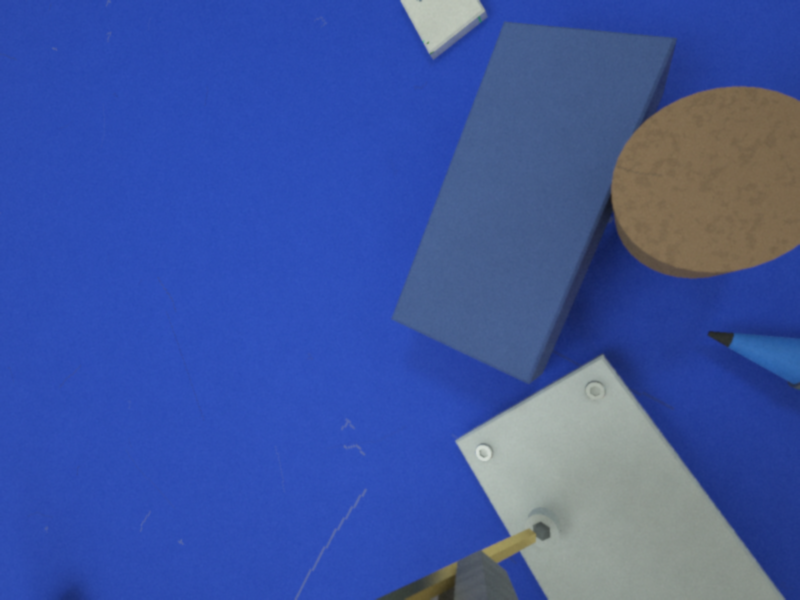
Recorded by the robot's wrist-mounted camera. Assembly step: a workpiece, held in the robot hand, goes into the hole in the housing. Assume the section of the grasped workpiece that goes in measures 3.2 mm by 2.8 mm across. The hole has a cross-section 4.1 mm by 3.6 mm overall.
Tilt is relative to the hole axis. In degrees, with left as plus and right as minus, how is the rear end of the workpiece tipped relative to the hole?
+16°

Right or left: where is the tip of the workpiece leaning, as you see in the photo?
right

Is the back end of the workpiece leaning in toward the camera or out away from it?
toward

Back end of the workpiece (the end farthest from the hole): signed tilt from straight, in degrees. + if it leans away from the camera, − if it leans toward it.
-6°

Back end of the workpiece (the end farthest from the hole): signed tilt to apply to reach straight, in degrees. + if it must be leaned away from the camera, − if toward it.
6°

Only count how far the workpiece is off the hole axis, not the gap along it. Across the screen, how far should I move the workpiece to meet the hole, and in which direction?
1.8 mm to the right

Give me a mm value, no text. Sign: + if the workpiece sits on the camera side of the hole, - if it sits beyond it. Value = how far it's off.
-1.0

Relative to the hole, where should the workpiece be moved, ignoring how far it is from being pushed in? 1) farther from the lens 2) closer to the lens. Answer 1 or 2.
2

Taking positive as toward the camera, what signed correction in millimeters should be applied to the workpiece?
+1.0 mm
